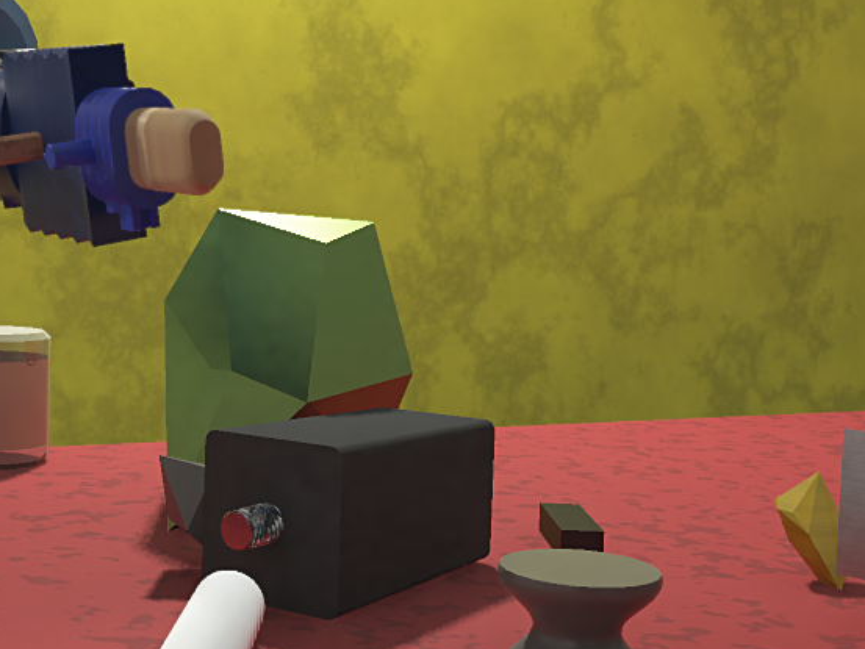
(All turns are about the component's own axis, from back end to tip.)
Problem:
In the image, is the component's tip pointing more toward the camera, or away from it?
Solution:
toward
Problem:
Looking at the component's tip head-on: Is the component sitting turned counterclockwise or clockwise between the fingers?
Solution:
counterclockwise
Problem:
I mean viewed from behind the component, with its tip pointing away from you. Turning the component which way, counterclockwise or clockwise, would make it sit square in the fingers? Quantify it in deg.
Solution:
counterclockwise, 8°
